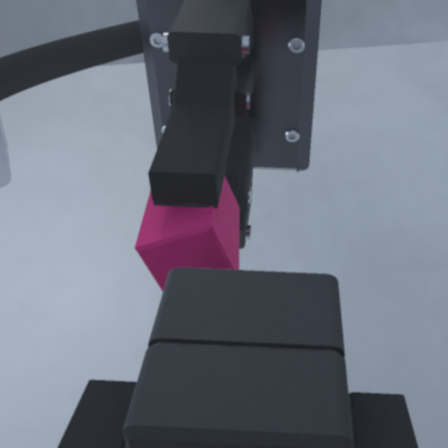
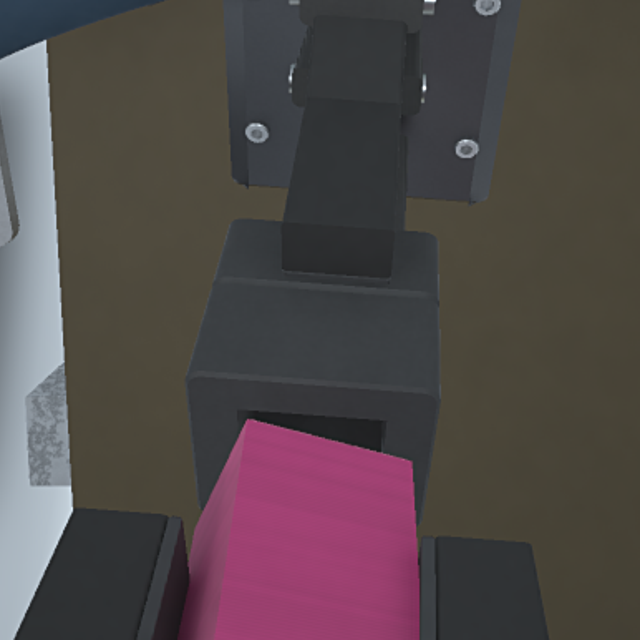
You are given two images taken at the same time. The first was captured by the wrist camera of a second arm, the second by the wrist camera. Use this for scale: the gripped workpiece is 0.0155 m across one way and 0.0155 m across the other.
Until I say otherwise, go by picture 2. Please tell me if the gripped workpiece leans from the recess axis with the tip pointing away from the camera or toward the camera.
away
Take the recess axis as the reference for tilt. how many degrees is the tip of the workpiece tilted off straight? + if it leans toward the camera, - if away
-6°
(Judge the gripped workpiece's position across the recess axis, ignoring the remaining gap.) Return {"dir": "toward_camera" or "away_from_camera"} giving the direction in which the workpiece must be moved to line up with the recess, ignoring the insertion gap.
{"dir": "away_from_camera"}
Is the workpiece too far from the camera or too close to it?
Too close to the camera, by 13.7 mm.
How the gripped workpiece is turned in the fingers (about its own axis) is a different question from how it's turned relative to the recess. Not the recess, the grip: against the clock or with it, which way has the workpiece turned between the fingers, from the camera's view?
with
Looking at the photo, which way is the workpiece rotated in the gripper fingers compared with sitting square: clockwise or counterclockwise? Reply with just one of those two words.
clockwise
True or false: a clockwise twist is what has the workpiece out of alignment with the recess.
True
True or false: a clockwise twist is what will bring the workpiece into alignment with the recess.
False
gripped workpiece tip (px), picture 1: [188, 266]
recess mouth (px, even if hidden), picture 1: [253, 321]
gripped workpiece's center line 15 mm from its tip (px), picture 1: [195, 215]
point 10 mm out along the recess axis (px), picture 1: [257, 274]
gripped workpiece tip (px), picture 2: [301, 489]
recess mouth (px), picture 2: [310, 459]
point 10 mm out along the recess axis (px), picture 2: [298, 552]
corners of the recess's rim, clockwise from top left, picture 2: [236, 409], [386, 420], [378, 504], [241, 493]
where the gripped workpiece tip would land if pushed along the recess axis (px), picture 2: [315, 382]
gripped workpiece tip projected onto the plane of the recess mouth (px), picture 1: [175, 319]
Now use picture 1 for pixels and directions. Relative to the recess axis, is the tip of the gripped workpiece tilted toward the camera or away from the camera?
toward
